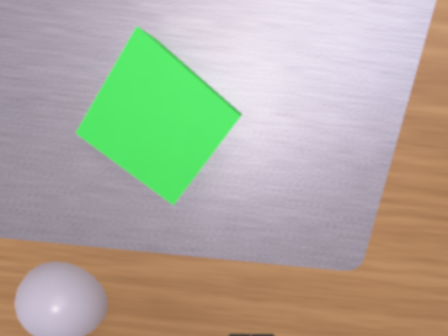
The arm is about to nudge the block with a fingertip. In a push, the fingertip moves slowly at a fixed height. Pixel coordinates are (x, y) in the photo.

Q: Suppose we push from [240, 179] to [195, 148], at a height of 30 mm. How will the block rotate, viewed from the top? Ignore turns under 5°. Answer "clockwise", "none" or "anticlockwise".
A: none
